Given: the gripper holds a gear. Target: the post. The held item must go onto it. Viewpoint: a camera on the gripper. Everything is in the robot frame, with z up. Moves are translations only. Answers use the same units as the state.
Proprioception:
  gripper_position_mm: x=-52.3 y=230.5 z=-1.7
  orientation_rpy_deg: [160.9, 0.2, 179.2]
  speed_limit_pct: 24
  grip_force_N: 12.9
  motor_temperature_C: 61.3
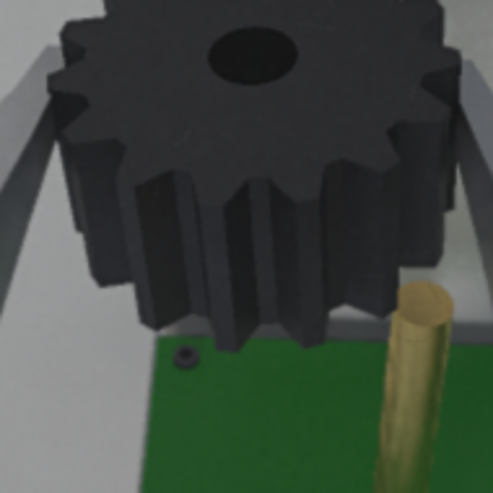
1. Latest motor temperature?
61.3 C
